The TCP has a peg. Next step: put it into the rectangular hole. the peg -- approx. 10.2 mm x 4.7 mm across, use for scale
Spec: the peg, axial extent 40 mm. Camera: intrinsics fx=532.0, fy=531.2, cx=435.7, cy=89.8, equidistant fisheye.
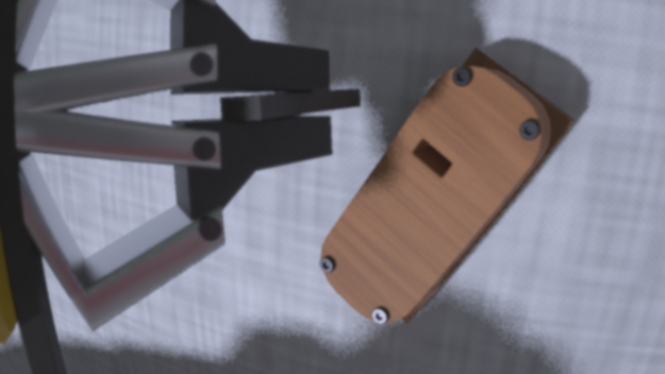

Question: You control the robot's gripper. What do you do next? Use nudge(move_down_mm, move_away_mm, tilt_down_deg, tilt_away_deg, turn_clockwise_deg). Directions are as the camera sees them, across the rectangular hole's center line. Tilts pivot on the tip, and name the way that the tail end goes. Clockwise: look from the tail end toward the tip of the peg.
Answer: nudge(18.3, -17.4, -2, 1, 39)
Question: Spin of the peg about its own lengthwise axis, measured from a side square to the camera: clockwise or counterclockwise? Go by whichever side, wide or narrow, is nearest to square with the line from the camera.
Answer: Clockwise
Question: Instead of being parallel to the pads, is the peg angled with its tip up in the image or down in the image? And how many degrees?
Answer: 2° up
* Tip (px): (342, 98)
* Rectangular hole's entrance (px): (432, 158)
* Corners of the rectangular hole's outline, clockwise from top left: (422, 137), (452, 163), (441, 178), (411, 152)
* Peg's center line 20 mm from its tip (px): (298, 102)
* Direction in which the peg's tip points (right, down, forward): [0.34, -0.03, 0.94]
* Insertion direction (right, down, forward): [0.37, 0.00, 0.93]
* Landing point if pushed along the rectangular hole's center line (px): (364, 97)
